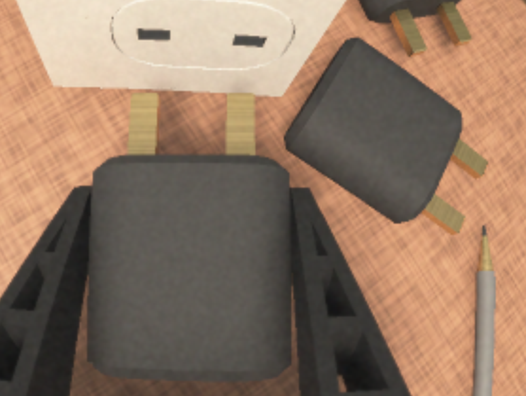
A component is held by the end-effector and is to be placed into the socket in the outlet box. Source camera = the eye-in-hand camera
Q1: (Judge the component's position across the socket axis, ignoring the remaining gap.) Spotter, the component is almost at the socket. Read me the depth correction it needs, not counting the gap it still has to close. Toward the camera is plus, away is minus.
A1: +7 mm
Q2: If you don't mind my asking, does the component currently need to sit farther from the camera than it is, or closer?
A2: closer
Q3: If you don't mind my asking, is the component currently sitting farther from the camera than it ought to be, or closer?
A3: farther
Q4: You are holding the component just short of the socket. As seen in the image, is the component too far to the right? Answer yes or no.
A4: No
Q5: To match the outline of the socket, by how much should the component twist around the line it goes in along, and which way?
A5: Clockwise, 8.3°.
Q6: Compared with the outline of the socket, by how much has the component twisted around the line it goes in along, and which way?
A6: Anticlockwise, 8.3°.
